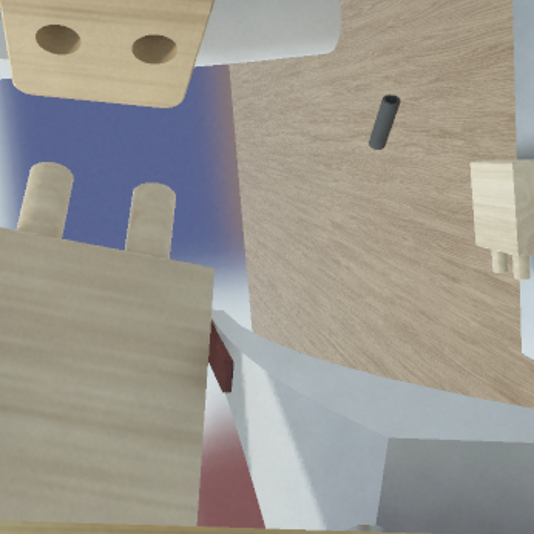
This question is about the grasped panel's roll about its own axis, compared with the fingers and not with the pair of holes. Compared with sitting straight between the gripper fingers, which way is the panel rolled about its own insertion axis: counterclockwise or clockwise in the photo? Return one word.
clockwise
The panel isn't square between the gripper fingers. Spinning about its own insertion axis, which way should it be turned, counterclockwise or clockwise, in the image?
counterclockwise
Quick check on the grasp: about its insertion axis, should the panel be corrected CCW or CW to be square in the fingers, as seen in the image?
CCW
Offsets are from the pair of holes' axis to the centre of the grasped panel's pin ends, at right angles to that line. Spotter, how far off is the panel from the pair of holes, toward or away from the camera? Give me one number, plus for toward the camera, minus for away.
-3.3 mm
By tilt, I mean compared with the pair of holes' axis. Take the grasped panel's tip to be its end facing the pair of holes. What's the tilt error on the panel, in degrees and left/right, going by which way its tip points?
4° right
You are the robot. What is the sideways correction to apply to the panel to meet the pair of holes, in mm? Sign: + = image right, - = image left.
-2.0 mm
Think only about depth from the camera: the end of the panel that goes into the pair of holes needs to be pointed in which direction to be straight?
Toward the camera
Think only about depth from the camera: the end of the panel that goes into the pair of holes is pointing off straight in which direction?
Away from the camera
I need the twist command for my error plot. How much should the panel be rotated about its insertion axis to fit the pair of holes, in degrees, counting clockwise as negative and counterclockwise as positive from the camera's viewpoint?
5°
